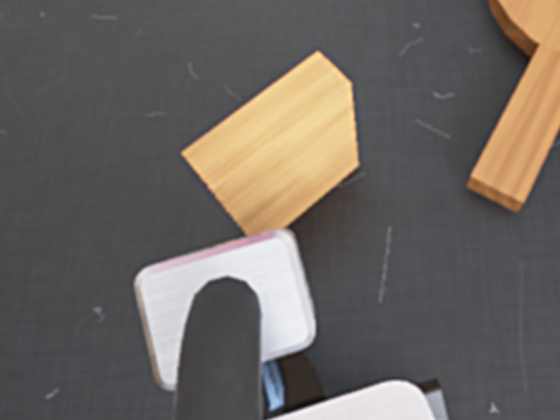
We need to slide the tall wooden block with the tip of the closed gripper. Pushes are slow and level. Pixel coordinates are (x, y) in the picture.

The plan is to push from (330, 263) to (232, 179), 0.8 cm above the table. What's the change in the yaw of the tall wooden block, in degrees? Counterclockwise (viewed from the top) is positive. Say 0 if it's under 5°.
-61
